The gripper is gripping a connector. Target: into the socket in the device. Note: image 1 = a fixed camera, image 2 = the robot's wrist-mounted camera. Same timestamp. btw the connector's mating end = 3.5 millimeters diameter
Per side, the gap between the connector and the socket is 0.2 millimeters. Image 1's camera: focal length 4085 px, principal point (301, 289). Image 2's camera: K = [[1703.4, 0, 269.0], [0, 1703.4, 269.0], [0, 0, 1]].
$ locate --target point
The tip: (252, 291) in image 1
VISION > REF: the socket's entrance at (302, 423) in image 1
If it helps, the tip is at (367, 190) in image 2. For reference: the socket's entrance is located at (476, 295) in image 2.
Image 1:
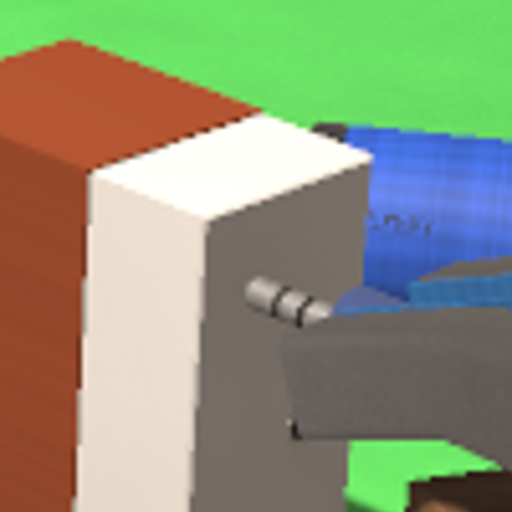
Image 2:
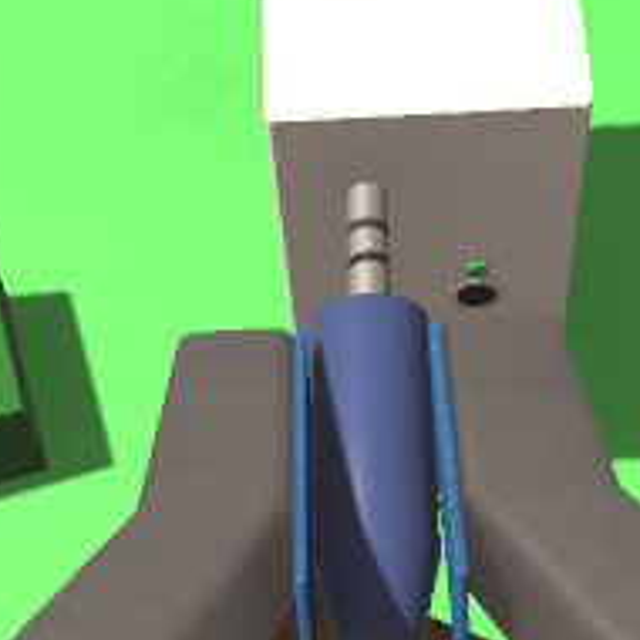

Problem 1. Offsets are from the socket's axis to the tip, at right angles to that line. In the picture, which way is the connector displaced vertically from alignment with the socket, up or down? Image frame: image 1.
Up
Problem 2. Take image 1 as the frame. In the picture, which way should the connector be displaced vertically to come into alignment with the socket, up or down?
Down
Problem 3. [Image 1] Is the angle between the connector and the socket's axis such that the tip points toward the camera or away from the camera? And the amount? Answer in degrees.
Away, 1.0 degrees
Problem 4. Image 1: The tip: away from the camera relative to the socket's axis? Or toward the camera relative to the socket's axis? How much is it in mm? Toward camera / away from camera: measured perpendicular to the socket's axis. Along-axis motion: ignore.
Toward, 18.1 mm
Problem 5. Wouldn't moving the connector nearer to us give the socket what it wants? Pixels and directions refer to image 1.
No
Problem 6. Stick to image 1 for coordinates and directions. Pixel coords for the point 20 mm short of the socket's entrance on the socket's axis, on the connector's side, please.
(444, 483)
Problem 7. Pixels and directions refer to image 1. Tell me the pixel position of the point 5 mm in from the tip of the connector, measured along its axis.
(287, 305)
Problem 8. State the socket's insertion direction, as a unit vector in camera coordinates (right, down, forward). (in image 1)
[-0.75, -0.30, 0.58]
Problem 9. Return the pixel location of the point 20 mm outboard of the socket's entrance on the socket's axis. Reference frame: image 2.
(492, 481)
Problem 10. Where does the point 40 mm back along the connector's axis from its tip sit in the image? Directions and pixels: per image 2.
(378, 618)
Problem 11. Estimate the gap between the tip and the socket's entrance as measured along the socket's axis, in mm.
0.2 mm
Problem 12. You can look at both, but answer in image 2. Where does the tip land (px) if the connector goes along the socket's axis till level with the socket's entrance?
(366, 188)
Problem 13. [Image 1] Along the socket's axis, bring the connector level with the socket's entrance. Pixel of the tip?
(251, 290)
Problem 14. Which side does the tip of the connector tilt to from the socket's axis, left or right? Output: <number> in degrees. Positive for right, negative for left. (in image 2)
0.9
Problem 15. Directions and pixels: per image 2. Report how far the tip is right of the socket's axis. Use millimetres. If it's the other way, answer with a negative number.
-9.4
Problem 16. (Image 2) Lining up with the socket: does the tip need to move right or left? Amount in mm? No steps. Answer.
Right, 9.4 mm
